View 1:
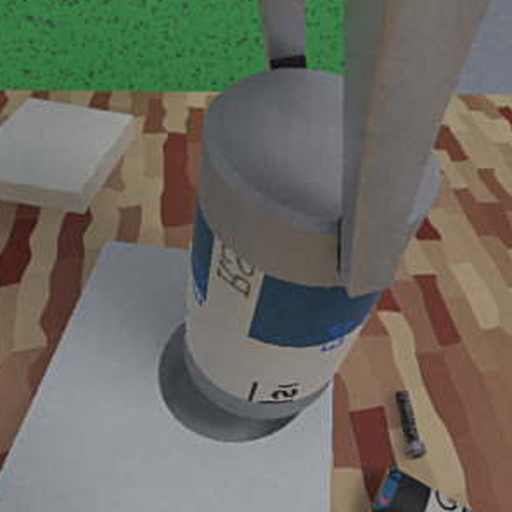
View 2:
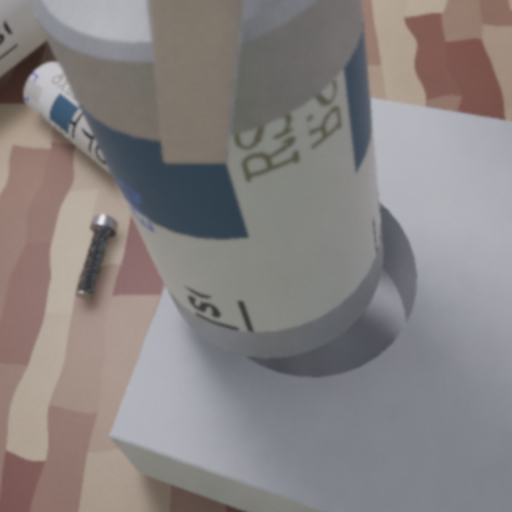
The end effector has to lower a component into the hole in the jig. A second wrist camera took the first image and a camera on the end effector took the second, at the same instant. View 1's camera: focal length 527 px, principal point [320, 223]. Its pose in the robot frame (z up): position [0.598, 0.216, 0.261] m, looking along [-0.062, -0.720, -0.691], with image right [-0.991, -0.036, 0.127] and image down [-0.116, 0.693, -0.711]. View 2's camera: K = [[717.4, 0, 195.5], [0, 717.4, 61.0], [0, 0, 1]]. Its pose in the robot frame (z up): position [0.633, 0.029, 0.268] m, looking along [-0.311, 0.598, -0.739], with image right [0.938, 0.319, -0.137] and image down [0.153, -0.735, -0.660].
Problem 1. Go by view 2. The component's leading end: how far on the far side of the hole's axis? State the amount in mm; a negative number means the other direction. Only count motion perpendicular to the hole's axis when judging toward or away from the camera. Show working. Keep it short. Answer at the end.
View 2: bottom at [272, 255], hole at [305, 266]
View 1: bottom at [262, 344], hole at [239, 365]
Let g be the gap along the axis, d the offset away from view 2's camera, and s the offset to the right in view 2
s ≈ -8.4 mm
In view 2 it looks 2.8 mm out along the axis: 0.43 g + 0.9 d + 0.04 s = 2.8
In view 1 it looks 7.2 mm out along the axis: 0.51 g - 0.84 d - 0.18 s = 7.2
Solving: g = 9.5 mm, d = -1.0 mm
Answer: -1.0

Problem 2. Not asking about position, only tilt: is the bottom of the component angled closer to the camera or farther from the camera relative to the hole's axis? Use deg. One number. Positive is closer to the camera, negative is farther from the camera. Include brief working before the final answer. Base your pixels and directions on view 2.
If it were straight, the component would be seen about 27° from end-on
It's seen about 33° from end-on
Its rear end leans 33 - 27 = 6° farther from the camera, so its bottom points closer to the camera
Answer: 6

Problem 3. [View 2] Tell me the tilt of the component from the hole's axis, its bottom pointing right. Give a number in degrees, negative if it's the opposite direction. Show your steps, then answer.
Bottom at [272, 255]
50 mm back along its center line: [237, 128]
If it were straight, that would be at [258, 144]
The difference has a component of 20.0 px left
At about 4.75 px/mm, that's 20.0 / 4.75 = 4.2 mm
Its rear end leans asin(4.2 / 50) = 5° that way, so its bottom points right
Answer: 5
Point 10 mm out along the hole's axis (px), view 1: [239, 350]
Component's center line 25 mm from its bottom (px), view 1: [273, 308]
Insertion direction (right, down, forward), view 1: [-0.13, 0.71, 0.69]
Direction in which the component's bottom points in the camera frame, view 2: [0.22, 0.72, 0.66]
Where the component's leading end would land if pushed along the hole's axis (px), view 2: [274, 271]
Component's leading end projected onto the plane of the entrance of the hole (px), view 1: [260, 358]

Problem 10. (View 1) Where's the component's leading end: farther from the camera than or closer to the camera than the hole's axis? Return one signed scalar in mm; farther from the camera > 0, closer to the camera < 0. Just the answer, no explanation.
3.1

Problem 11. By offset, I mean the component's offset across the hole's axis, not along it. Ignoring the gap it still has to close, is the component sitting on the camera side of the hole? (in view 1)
No

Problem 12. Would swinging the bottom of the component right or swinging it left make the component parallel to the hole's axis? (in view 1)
Right

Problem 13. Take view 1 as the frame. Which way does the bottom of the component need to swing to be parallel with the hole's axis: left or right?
Right
